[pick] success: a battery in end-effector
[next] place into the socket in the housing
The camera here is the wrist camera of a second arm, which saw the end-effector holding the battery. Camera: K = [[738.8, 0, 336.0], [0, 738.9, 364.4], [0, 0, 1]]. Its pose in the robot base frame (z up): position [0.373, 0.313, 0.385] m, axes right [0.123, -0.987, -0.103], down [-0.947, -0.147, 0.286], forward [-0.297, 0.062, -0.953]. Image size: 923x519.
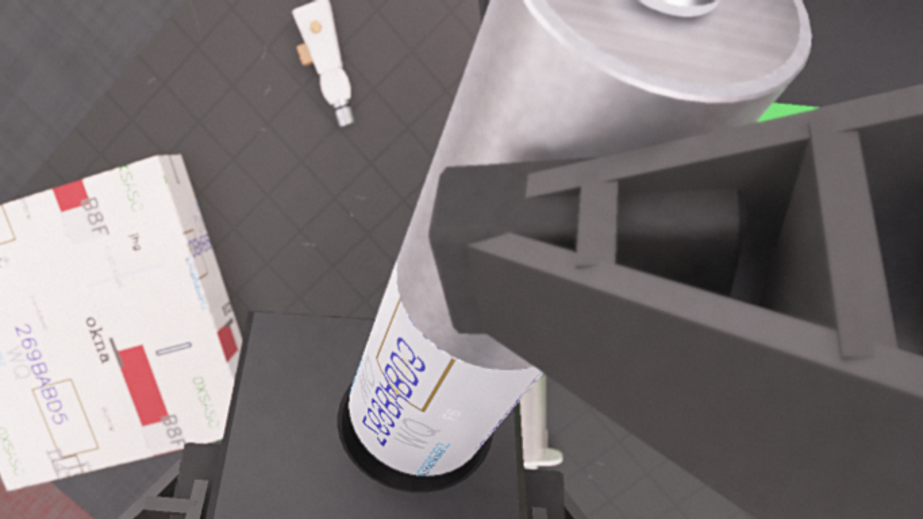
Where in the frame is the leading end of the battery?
x=418, y=409
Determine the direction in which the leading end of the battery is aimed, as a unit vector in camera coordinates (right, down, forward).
[-0.14, 0.46, 0.88]
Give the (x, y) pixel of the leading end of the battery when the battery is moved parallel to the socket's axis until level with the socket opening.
x=416, y=421
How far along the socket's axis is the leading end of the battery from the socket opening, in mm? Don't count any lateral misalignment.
3.6 mm
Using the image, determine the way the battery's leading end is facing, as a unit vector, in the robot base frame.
[-0.71, 0.12, -0.69]
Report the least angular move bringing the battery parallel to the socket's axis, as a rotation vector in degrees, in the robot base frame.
[-6, 6, 7]
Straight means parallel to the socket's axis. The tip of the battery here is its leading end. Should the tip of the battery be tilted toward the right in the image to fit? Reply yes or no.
yes
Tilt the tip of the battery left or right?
Right
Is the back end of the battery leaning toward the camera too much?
Yes
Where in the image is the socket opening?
x=414, y=421
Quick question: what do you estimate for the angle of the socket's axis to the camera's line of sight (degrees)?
31.0°
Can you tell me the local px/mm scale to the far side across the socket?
5.6
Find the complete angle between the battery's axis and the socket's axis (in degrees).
10.9°
